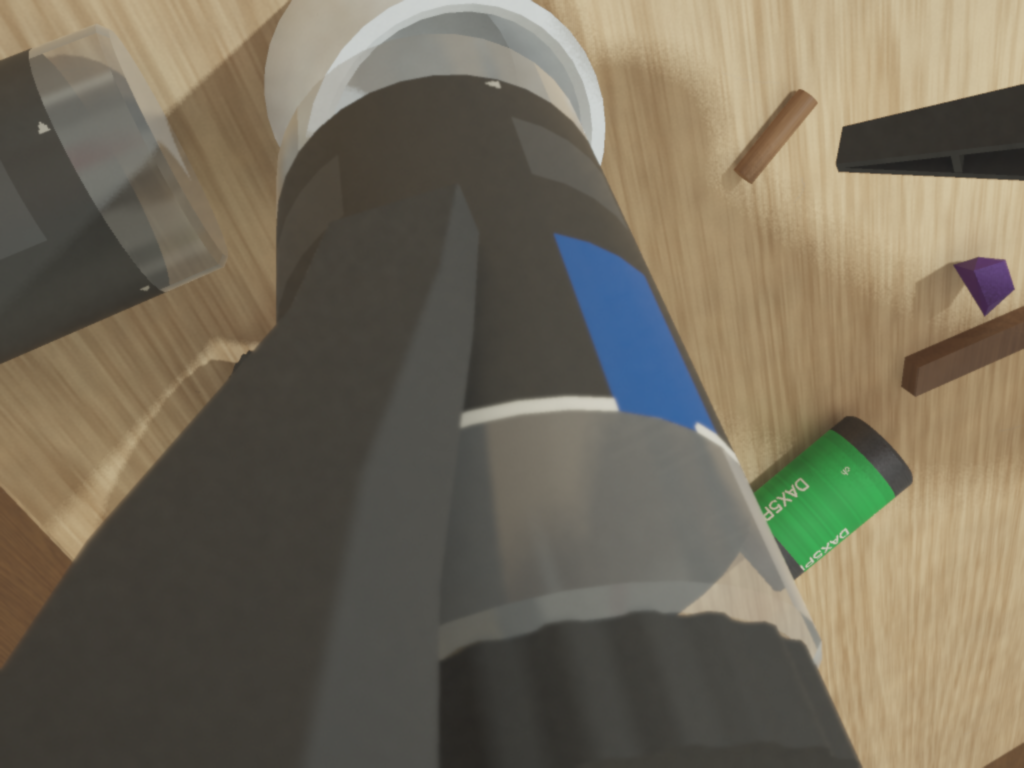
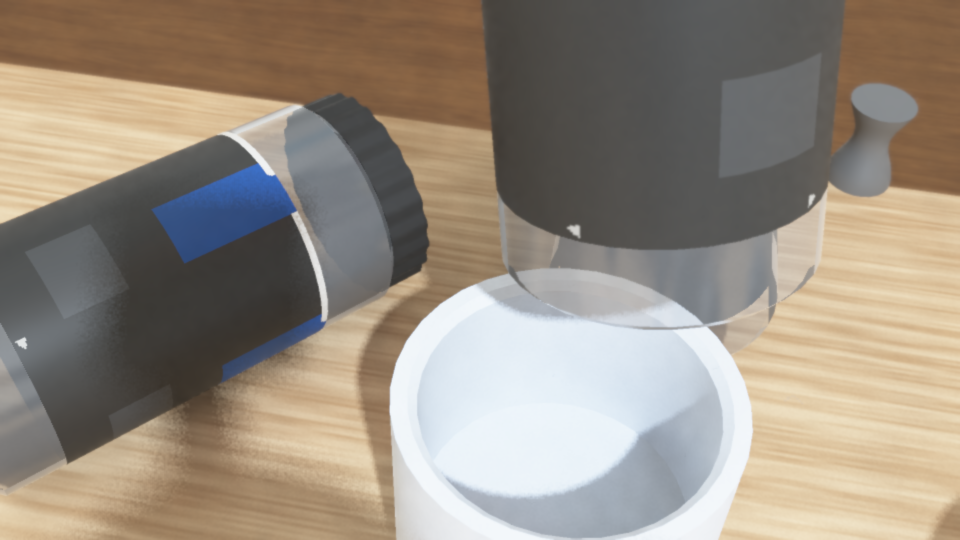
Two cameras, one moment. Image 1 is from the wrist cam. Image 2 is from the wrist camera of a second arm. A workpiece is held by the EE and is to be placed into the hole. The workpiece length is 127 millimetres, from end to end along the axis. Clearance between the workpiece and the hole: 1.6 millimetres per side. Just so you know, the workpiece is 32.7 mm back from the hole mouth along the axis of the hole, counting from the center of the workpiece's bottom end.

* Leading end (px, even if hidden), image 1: (435, 179)
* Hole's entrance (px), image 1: (463, 156)
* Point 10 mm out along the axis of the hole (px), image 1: (478, 170)
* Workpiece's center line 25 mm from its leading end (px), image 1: (452, 255)
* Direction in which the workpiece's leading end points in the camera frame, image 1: [-0.18, -0.71, 0.68]
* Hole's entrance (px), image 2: (570, 396)
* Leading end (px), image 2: (657, 248)
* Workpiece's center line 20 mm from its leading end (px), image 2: (658, 156)
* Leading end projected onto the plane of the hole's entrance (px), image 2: (635, 355)
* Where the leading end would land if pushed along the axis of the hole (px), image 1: (392, 132)

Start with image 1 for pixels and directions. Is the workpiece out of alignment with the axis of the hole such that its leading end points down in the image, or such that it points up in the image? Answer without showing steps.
Up

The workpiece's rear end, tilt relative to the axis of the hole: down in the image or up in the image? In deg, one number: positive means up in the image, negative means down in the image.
-13

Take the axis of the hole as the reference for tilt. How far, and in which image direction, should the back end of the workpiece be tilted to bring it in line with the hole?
11° to the right

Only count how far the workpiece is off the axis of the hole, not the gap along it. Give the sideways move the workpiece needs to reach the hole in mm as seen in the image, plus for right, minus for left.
+17 mm

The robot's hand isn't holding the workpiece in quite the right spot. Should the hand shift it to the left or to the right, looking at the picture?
It should shift it to the right.

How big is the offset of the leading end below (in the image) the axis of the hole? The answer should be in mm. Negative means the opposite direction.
-8

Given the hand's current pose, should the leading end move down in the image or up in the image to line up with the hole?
Down
